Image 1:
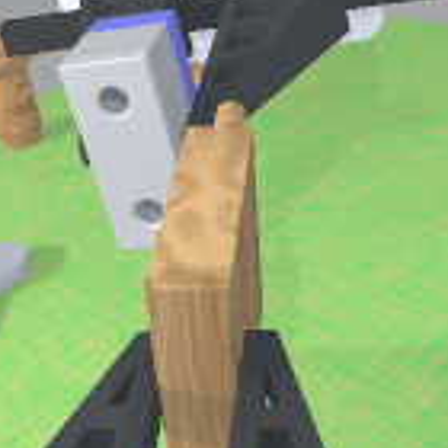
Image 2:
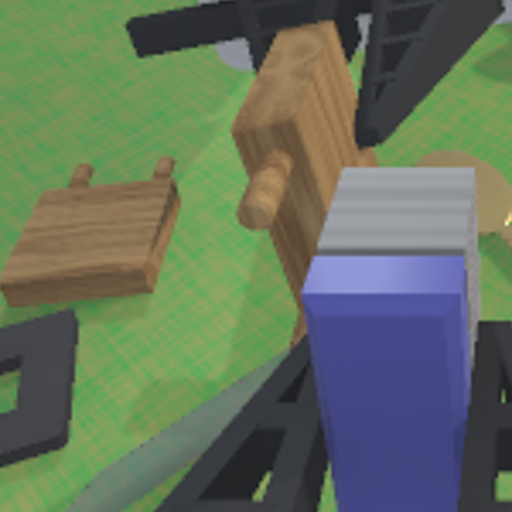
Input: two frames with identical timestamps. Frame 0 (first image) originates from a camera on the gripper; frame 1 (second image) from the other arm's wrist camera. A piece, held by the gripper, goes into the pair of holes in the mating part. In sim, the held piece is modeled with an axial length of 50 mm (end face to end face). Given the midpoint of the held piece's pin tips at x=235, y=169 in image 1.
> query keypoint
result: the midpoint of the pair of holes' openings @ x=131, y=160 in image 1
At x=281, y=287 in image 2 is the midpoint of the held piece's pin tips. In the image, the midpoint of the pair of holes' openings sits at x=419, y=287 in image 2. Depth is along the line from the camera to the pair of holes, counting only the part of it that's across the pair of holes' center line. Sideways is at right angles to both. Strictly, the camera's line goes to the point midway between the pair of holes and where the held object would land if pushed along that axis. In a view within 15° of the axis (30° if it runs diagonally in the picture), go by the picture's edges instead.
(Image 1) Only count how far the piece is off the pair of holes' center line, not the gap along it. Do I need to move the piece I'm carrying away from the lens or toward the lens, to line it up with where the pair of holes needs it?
I need to move it away from the lens.
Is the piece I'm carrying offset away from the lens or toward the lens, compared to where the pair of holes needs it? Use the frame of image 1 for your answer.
It's offset toward the lens.
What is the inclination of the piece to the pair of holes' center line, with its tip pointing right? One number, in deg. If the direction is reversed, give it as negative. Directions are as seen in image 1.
-5
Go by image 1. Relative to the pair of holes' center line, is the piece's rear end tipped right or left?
right
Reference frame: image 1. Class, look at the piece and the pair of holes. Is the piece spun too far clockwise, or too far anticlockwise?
clockwise
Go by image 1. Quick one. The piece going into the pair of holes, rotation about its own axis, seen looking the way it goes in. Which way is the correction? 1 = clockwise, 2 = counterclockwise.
2
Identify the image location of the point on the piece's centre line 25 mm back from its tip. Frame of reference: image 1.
x=220, y=262
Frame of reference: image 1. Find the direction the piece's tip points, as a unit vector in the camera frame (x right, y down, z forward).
[0.01, -0.45, 0.89]
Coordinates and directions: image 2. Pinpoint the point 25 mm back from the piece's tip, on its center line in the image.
x=311, y=186
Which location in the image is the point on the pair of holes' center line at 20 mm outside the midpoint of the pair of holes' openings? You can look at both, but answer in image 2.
x=435, y=196
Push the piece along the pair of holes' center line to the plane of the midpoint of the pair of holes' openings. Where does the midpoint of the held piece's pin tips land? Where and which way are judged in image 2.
x=275, y=303
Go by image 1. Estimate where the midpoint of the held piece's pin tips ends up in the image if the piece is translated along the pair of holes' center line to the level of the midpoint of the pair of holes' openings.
x=238, y=160
